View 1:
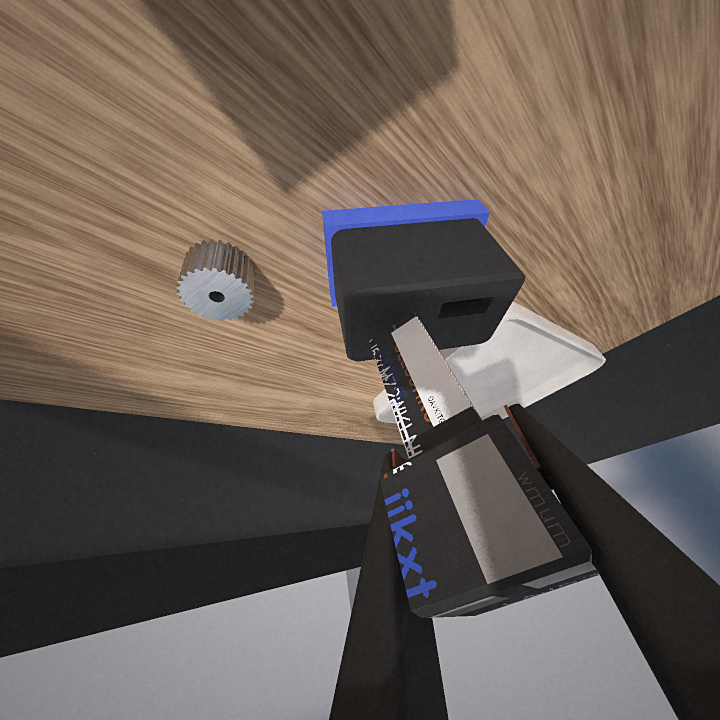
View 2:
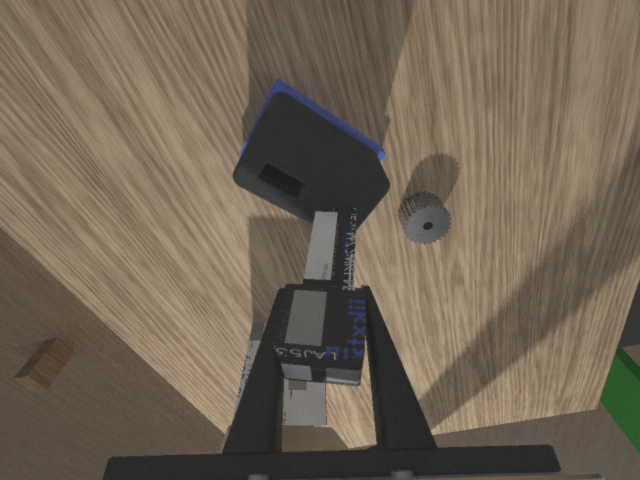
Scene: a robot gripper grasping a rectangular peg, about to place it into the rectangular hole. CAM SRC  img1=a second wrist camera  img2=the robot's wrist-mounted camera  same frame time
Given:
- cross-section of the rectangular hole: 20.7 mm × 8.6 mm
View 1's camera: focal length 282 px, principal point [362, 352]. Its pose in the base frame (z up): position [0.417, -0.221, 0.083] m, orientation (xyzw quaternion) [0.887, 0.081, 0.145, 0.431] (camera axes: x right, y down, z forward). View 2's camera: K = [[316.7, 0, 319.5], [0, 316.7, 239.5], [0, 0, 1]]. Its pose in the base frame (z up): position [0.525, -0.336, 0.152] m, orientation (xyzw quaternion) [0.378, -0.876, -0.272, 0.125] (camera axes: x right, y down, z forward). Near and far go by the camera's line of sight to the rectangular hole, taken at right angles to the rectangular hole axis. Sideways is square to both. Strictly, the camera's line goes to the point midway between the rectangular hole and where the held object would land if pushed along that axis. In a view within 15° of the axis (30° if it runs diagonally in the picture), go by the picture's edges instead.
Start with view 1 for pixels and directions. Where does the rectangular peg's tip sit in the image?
[395, 332]

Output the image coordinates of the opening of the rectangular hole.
[465, 308]

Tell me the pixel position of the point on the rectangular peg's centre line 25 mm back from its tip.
[418, 381]

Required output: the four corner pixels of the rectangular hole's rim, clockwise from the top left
[443, 303], [494, 297], [486, 313], [437, 319]

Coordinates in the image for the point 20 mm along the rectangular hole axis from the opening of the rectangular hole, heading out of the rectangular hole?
[488, 348]

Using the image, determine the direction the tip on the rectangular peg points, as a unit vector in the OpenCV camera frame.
[-0.19, -0.63, 0.75]

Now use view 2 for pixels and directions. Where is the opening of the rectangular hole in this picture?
[282, 181]

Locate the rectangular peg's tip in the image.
[336, 213]

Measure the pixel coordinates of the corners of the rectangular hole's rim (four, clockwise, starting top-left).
[266, 162], [305, 185], [296, 198], [258, 177]

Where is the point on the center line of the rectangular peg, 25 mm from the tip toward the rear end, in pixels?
[332, 251]

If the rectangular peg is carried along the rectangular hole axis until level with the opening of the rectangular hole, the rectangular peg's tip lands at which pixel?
[335, 207]

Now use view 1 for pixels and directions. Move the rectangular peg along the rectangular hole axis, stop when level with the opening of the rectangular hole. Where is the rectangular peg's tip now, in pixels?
[391, 320]

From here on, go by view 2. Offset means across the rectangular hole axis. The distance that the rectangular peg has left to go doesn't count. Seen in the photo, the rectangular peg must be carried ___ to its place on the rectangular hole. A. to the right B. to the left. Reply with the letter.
B

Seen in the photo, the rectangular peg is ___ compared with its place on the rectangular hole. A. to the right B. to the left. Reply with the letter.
A

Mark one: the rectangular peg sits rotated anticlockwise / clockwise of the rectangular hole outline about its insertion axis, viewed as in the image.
anticlockwise

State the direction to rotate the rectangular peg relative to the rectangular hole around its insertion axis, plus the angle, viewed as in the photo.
clockwise, 34°

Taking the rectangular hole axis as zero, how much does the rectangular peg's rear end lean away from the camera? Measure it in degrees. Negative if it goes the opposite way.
11

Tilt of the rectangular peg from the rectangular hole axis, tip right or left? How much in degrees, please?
6° right

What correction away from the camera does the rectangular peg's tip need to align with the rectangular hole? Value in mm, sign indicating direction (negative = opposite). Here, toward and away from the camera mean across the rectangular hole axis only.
-13.1

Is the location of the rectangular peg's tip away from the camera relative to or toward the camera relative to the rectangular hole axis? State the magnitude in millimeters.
13.1 mm away
